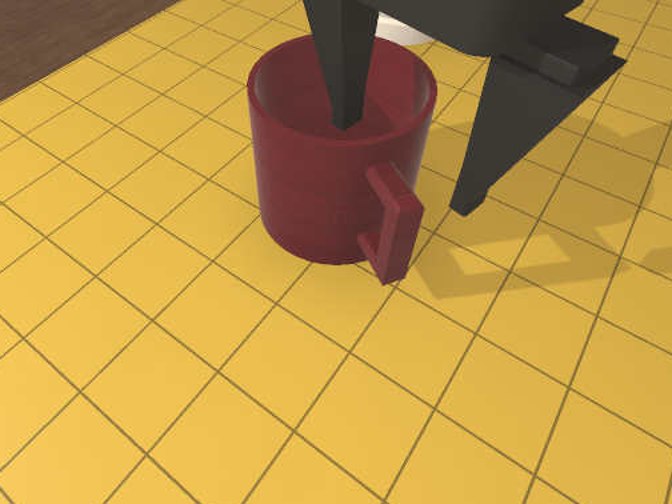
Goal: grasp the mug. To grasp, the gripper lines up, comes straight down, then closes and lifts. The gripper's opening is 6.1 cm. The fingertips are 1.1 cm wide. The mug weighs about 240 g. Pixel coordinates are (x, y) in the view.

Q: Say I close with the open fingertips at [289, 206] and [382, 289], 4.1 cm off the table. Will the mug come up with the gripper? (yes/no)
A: no
